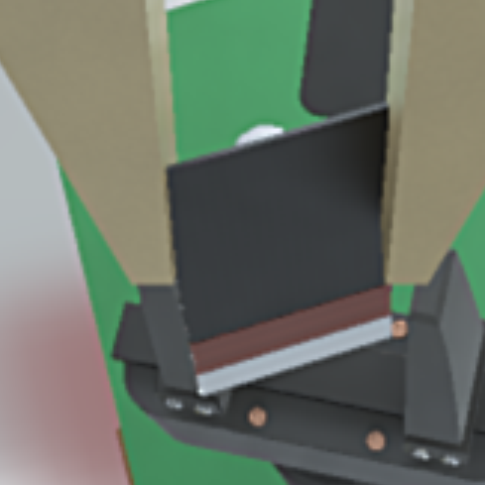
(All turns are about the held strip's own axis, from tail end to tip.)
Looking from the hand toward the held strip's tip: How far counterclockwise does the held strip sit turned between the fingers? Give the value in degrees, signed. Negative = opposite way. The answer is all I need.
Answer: +18.1

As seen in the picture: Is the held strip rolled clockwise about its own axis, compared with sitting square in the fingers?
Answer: no

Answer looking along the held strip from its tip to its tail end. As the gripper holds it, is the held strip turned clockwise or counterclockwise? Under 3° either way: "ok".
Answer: clockwise

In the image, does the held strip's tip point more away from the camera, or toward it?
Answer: away
